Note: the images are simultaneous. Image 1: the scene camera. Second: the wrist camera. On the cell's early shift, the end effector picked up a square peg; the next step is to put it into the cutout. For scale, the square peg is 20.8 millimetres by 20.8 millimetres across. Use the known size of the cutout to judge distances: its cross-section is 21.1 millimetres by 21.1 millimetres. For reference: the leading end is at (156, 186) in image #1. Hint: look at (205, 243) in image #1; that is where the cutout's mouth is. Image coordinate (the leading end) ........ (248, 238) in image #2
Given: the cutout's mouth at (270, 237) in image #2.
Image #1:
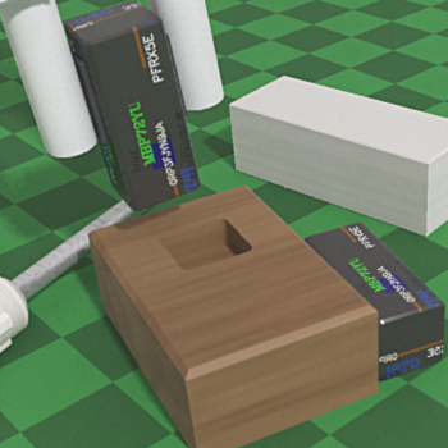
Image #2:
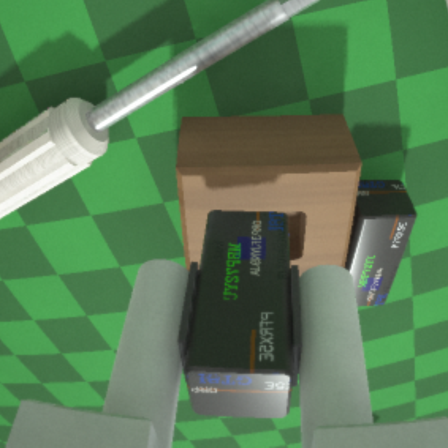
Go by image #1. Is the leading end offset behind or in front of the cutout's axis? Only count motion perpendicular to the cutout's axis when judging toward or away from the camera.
behind
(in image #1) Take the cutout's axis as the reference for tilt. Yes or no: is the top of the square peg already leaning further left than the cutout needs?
yes
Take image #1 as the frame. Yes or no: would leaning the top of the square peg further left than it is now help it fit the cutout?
no
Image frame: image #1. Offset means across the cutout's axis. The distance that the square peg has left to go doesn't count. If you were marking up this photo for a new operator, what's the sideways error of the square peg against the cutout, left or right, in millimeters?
Left, 11 mm
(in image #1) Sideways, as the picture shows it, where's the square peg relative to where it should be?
Too far left
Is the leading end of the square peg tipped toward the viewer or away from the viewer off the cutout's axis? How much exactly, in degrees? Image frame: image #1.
away, 0.8 deg
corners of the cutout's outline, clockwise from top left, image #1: (157, 237), (224, 216), (254, 249), (184, 272)
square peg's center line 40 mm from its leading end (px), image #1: (119, 51)
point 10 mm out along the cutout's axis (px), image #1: (201, 212)
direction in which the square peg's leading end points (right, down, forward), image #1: [0.16, 0.79, 0.60]
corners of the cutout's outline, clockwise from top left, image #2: (235, 213), (307, 211), (302, 259), (236, 262)
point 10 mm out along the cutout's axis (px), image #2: (273, 261)
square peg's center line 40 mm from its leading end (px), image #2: (241, 364)
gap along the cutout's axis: 14 mm
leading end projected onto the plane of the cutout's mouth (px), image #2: (245, 204)
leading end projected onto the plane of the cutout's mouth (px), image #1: (162, 229)
